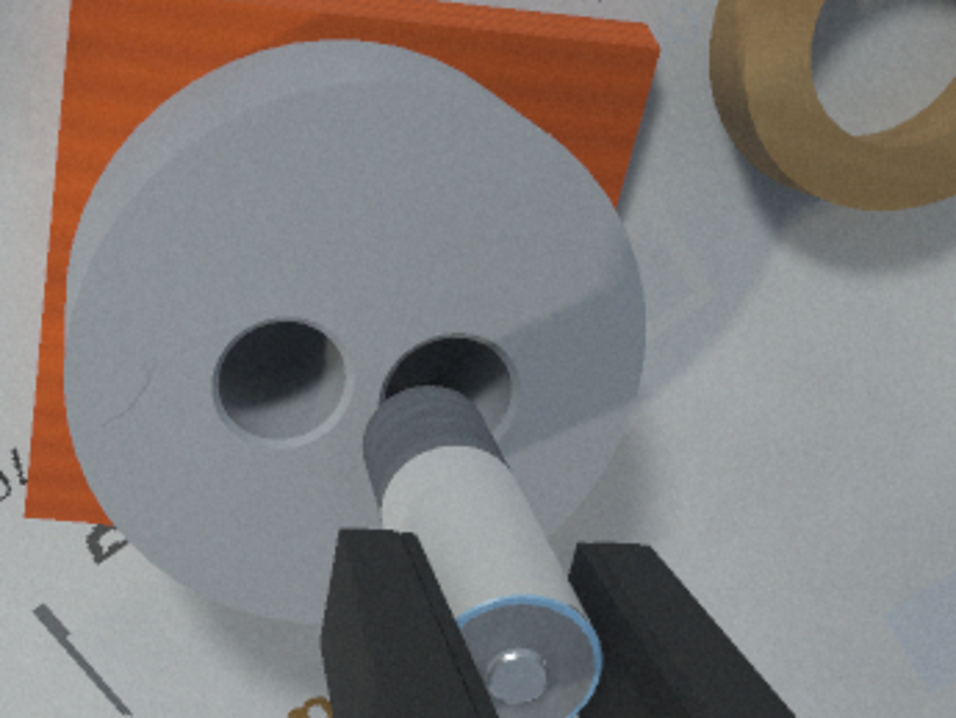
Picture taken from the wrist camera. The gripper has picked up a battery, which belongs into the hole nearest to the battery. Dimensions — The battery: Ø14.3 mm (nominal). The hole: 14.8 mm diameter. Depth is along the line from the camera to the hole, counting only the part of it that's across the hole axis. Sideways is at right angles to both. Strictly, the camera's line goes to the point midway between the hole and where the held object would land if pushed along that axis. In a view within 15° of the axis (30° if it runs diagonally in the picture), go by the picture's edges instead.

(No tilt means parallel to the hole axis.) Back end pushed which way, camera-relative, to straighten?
Away from the camera.
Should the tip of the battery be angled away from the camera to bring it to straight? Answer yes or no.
no
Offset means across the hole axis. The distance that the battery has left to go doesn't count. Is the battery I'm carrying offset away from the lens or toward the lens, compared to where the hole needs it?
It's offset away from the lens.
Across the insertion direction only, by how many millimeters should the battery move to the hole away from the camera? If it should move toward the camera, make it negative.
-2.2 mm
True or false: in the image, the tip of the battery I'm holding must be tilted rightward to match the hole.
False
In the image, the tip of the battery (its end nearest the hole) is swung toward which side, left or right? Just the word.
right
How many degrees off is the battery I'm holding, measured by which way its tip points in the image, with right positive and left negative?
2°
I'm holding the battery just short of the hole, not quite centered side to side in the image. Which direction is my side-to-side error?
Leftward.
